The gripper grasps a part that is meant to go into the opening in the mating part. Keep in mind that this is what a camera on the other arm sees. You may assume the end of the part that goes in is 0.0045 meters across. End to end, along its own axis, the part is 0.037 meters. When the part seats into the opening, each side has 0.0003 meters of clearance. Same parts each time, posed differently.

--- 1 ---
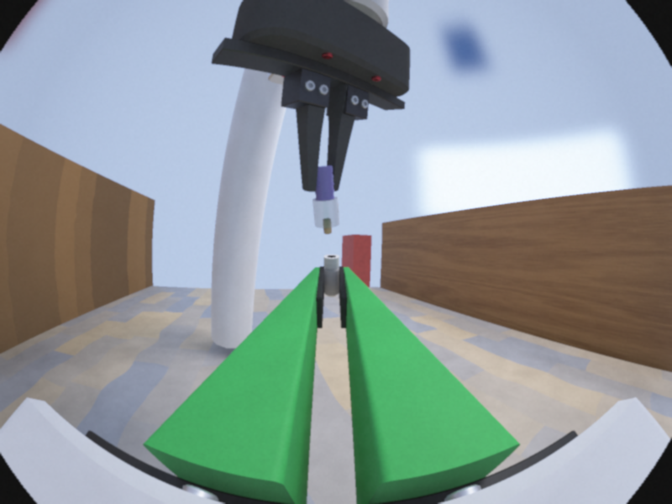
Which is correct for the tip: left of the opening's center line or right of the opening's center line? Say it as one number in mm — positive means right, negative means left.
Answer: -2.0

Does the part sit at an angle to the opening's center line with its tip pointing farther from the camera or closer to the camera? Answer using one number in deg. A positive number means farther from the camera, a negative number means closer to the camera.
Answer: 8.7

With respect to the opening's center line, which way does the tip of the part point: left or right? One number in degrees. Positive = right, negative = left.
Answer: 4.1

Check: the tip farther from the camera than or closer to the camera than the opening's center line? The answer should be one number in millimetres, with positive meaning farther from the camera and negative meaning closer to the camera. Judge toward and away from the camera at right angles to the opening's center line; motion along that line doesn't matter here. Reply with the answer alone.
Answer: 1.8

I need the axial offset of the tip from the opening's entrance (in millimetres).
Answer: 13.0 mm

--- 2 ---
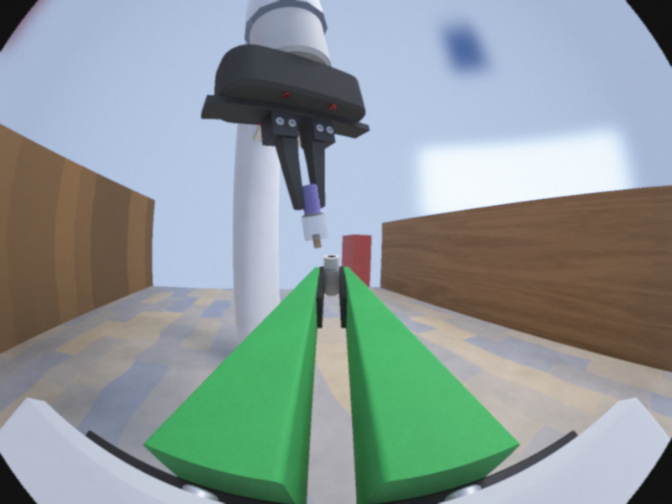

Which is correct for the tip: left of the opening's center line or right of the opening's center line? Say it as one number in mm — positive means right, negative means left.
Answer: -7.8

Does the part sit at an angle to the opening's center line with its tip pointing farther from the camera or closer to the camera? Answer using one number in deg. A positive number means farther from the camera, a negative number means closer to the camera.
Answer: -13.0

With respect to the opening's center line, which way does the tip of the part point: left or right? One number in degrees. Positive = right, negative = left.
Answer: 8.6

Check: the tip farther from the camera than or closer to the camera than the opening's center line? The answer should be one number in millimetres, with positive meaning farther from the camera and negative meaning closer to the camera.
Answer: 5.7

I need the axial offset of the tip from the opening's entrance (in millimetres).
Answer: 3.5 mm
